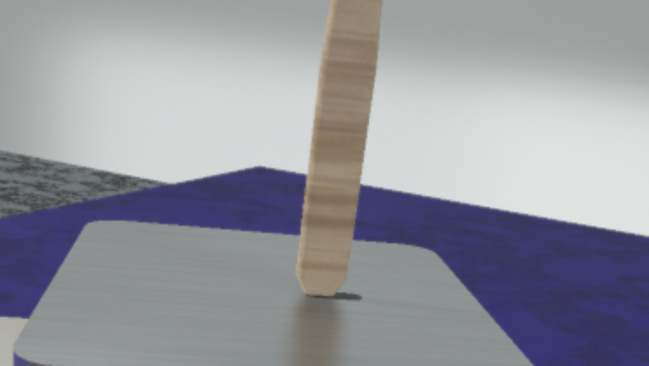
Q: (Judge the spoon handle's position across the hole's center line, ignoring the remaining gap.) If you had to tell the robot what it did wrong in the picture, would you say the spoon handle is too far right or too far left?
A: I'd say it's too far left.
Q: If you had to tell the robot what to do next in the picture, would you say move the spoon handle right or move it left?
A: I'd say move it right.
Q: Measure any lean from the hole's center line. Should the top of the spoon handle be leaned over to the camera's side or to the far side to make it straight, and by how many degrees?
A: To the far side, 10 degrees.
